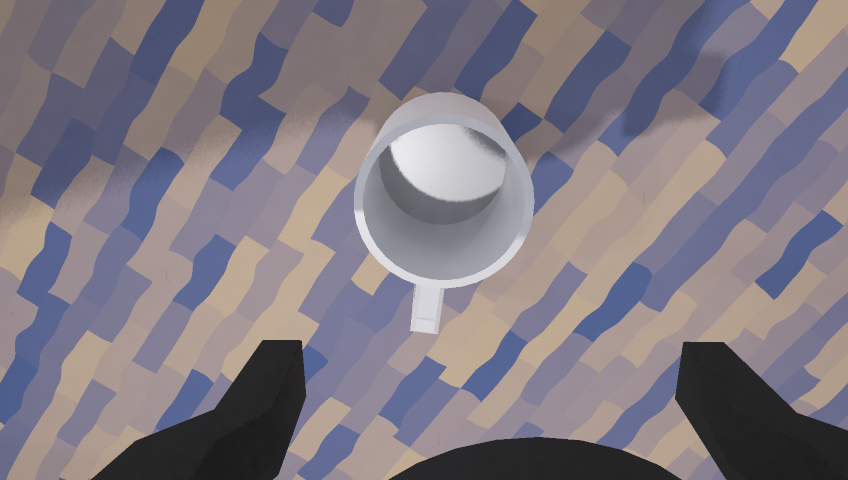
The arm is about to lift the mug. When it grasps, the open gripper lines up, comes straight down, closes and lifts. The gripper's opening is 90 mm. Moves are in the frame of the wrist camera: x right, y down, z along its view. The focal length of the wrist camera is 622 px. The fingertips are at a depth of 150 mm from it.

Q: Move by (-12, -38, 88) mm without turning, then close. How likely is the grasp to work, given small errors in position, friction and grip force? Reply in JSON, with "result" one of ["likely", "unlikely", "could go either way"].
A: {"result": "could go either way"}
